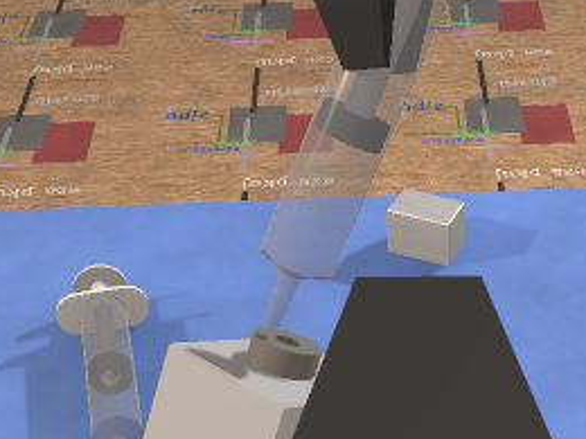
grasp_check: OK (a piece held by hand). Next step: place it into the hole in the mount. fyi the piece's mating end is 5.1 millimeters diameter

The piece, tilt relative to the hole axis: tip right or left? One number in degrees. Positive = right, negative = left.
-5
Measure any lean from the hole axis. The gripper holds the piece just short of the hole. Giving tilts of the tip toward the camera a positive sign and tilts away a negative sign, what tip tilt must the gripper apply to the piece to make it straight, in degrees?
+3°
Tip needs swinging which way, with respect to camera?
Toward the camera.
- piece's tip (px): x=270, y=324
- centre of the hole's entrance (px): x=288, y=340
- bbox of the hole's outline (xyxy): [274, 335, 301, 346]
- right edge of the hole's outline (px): x=301, y=345
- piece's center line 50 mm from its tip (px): x=353, y=123
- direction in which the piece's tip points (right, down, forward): [-0.40, 0.86, 0.32]
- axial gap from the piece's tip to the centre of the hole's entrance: 3 mm
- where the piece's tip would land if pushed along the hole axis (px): x=266, y=337
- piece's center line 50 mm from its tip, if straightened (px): x=334, y=114
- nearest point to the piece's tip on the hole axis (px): x=292, y=328
